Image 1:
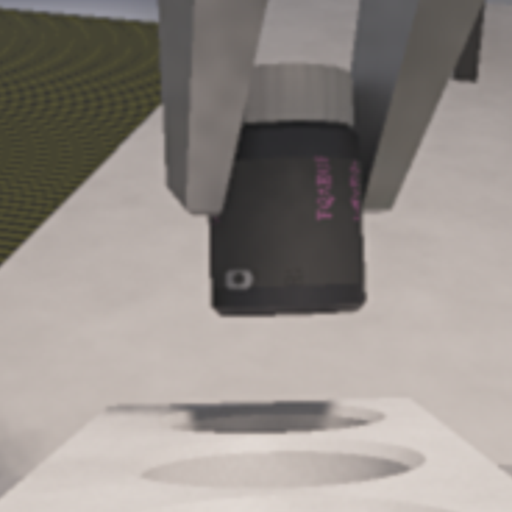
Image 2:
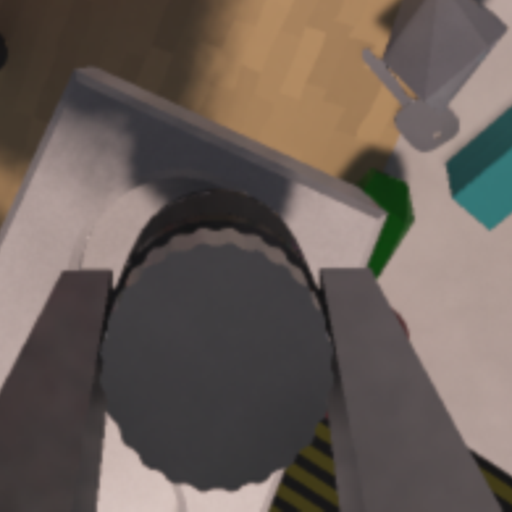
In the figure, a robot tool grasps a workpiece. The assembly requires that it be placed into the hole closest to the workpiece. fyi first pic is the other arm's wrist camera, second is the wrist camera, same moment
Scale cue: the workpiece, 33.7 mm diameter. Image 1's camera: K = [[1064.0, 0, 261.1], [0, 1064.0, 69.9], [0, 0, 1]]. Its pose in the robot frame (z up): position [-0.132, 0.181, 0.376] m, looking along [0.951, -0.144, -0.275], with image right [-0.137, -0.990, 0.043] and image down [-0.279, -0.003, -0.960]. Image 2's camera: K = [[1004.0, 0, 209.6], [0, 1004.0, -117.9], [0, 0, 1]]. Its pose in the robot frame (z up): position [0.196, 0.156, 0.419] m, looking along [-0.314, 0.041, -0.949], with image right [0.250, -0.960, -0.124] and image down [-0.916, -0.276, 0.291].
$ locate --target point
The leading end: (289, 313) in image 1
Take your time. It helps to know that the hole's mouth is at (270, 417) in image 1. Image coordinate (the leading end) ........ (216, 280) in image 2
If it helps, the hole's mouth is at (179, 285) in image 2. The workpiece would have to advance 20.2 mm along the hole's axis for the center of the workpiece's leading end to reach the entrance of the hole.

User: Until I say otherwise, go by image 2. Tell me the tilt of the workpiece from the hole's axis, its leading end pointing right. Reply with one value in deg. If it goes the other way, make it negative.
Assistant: 0
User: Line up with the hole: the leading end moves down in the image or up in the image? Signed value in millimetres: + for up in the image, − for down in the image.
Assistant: -5.4
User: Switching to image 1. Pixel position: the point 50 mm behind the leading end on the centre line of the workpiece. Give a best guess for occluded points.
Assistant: (280, 84)
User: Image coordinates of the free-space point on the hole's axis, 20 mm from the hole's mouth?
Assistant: (268, 316)
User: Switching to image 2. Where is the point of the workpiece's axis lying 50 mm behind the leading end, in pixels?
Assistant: (216, 361)
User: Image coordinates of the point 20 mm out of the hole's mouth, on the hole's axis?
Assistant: (176, 311)
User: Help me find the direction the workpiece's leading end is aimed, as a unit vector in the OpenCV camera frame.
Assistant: [0.00, 0.17, 0.99]
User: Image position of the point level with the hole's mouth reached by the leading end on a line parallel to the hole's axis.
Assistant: (215, 258)
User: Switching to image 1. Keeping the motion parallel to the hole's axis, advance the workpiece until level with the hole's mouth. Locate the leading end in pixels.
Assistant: (291, 412)
